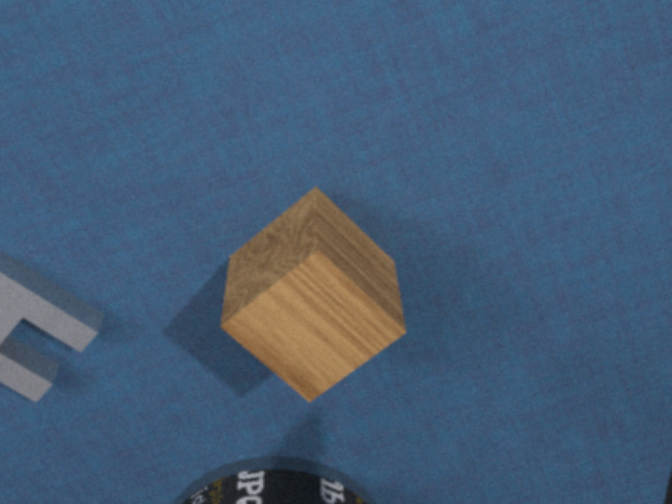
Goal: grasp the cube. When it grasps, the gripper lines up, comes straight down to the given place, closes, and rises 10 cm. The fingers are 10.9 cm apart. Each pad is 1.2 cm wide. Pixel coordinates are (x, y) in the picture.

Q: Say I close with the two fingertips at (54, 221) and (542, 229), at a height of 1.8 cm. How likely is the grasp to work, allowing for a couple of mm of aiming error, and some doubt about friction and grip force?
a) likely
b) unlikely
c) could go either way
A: b
